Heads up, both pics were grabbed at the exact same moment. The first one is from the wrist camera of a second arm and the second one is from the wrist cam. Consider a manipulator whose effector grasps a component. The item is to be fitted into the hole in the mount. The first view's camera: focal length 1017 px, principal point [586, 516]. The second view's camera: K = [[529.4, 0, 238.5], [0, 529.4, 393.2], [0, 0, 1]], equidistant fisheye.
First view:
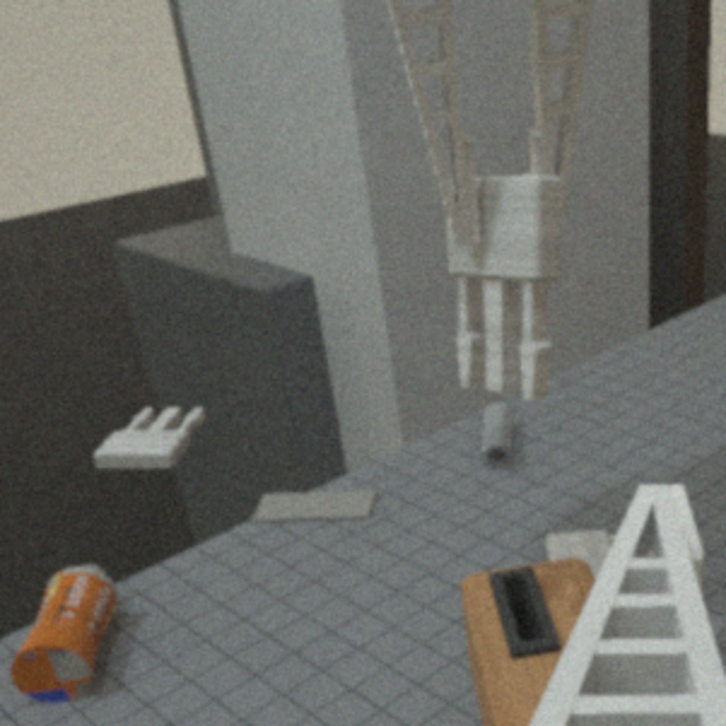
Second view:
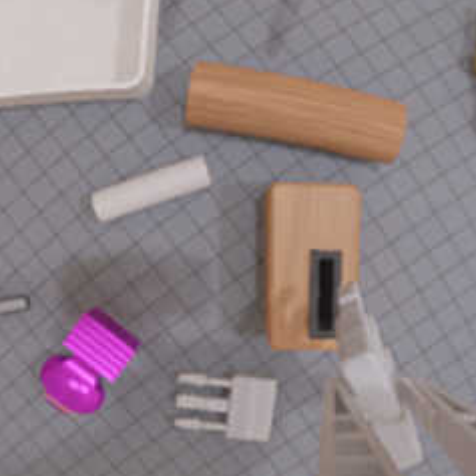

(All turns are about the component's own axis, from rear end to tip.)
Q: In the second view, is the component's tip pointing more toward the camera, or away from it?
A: Away
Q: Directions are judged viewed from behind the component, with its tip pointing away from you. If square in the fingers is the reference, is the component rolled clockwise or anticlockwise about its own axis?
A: Anticlockwise
